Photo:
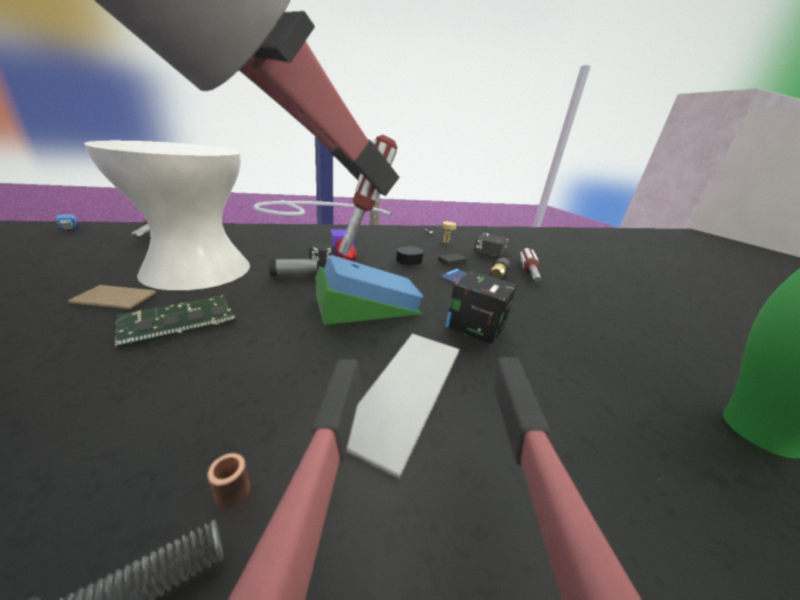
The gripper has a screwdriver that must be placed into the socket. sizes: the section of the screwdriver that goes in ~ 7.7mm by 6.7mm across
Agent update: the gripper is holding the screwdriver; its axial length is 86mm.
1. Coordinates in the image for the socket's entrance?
[355, 265]

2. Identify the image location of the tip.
[343, 253]

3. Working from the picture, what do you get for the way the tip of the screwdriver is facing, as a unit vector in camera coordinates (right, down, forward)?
[-0.41, 0.85, 0.32]

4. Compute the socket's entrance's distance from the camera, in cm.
25.0 cm

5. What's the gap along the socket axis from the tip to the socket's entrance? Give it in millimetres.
7 mm

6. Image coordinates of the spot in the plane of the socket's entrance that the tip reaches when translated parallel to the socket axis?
[340, 261]

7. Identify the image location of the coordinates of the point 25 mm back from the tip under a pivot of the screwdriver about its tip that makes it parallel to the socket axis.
[355, 222]

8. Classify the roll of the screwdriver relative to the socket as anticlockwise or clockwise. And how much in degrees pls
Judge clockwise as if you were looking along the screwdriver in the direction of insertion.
Hard to tell from this view: probably between 8° clockwise and 37° anticlockwise. I'd look again from closer, or from another side.

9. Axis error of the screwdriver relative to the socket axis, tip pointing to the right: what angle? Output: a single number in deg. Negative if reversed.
0

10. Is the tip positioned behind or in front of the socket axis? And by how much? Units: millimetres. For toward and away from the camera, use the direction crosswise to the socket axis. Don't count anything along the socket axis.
Can't tell exactly from this view: somewhere between 11 mm in front and 1 mm behind. I'd look again from closer, or from another side.
